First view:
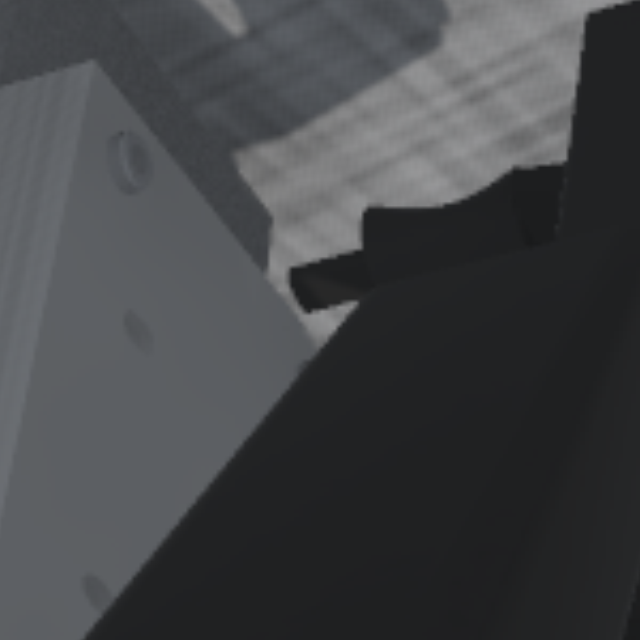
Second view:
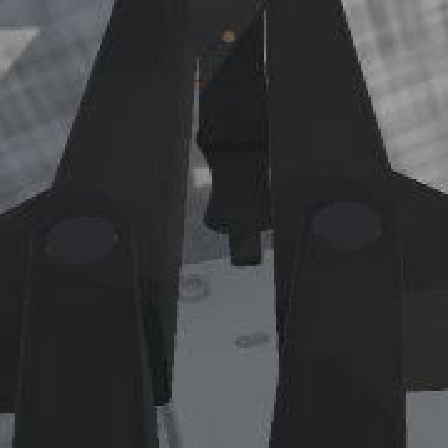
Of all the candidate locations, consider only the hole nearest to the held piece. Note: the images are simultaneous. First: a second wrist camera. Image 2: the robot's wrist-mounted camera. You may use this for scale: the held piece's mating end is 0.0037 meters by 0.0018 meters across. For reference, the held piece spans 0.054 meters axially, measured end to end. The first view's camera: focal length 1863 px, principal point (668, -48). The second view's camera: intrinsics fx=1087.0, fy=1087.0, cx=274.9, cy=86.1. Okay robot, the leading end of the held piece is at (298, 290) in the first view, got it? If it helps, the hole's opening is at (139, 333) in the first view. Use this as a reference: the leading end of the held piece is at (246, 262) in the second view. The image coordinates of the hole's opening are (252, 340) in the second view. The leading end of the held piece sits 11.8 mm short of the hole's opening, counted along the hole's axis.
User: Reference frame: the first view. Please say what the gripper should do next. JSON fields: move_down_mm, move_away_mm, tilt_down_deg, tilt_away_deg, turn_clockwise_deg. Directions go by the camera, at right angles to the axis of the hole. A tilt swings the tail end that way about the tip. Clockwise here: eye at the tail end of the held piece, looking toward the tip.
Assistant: {"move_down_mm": 0.0, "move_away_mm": -0.1, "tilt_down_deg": 0, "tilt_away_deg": 0, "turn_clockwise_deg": -13}
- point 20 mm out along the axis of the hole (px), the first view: (409, 261)
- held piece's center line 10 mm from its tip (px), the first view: (435, 254)
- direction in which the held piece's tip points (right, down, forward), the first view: [-0.95, 0.27, 0.15]
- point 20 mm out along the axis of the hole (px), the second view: (242, 204)
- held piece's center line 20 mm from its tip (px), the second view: (235, 113)
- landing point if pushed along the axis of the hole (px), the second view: (252, 339)
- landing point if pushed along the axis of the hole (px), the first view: (139, 332)
